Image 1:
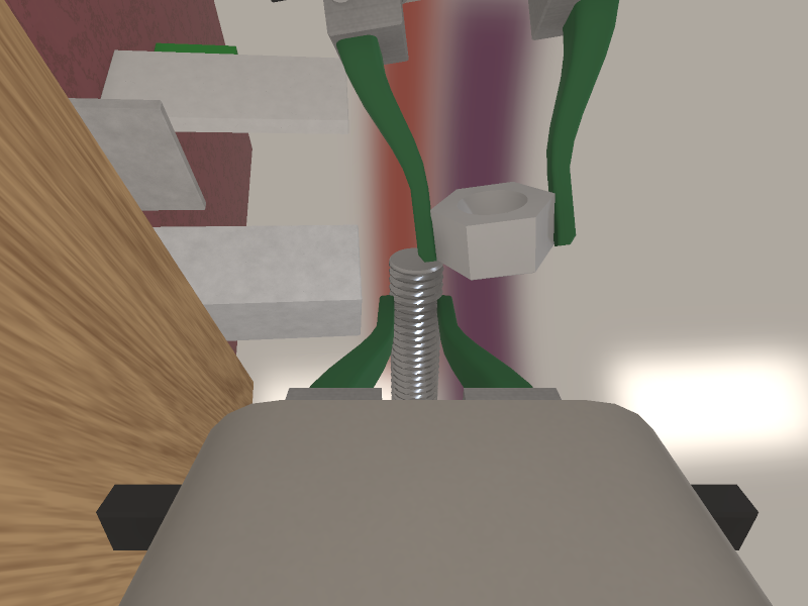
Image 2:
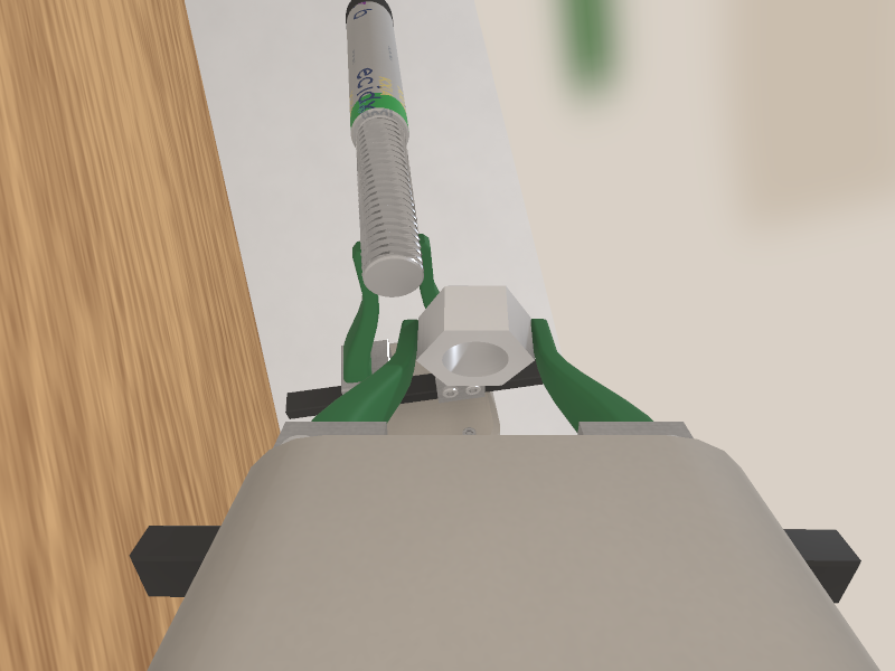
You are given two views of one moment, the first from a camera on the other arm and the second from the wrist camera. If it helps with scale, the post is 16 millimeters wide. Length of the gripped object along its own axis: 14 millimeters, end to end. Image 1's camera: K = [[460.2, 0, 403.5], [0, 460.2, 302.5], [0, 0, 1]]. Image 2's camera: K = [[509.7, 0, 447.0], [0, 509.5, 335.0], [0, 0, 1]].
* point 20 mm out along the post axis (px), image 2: (400, 344)
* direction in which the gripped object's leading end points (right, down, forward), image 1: [0.14, 0.85, 0.51]
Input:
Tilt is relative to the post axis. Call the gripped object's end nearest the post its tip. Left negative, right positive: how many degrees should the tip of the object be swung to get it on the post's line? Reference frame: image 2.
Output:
-8°
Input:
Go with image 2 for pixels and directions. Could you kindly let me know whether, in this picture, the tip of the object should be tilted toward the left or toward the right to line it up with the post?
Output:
The tip should be tilted toward the left.
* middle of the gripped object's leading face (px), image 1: (494, 253)
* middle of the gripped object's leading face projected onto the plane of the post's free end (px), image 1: (491, 277)
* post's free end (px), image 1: (416, 258)
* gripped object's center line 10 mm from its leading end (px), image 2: (475, 348)
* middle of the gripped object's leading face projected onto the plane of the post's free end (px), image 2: (470, 296)
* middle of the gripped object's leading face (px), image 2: (474, 316)
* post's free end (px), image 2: (393, 278)
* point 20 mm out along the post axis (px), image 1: (417, 189)
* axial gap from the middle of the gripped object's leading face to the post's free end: 6.9 mm
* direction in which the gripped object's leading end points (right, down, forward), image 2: [0.01, -0.82, 0.57]
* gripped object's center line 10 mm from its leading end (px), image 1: (492, 216)
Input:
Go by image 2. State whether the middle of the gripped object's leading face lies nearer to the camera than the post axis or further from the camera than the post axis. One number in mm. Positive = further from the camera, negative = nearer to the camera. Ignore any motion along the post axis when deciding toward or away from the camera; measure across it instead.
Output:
11.6
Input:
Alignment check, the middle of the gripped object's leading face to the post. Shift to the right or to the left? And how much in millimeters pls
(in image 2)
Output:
19.1 mm left
